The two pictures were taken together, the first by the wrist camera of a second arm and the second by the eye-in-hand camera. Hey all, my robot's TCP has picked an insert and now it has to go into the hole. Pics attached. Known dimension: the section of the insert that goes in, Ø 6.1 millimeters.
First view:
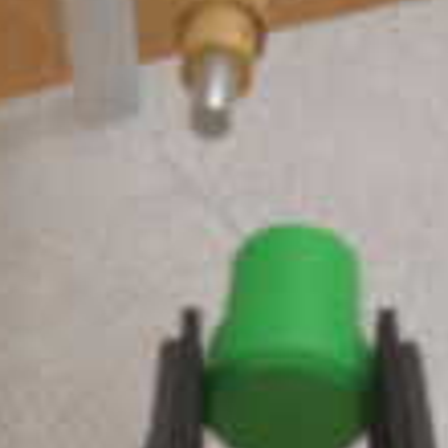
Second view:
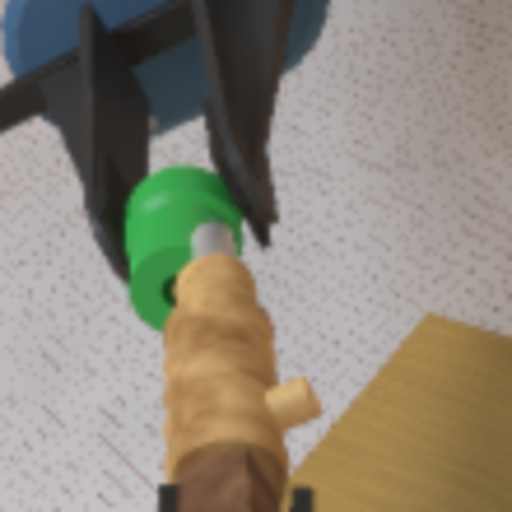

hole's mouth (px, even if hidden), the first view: (295, 274)
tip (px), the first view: (209, 122)
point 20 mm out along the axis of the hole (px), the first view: (302, 188)
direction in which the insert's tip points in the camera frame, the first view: [-0.05, 0.68, -0.74]
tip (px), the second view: (212, 239)
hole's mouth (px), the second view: (182, 291)
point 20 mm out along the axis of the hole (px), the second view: (179, 364)
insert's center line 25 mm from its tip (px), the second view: (218, 334)
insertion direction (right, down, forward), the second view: [0.03, -0.65, 0.76]
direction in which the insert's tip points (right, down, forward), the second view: [-0.01, -0.64, 0.77]
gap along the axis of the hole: 14.5 mm
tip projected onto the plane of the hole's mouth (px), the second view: (212, 191)
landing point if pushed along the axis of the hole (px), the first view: (198, 183)
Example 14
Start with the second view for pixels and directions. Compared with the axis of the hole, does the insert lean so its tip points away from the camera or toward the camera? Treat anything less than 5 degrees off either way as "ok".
ok
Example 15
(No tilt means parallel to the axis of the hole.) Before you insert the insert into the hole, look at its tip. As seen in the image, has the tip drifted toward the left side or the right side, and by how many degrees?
The left side, 2 degrees
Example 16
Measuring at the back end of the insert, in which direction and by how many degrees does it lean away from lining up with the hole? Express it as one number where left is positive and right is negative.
-2°
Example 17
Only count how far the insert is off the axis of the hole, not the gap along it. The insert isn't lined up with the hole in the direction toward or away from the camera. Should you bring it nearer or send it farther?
Farther
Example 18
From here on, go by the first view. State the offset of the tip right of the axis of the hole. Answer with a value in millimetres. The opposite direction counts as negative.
-14.1
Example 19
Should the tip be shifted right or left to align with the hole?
right
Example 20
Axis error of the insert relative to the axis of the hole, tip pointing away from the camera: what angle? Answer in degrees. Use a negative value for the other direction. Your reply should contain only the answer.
0
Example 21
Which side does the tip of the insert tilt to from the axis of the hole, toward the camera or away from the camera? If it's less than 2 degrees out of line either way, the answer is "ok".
ok
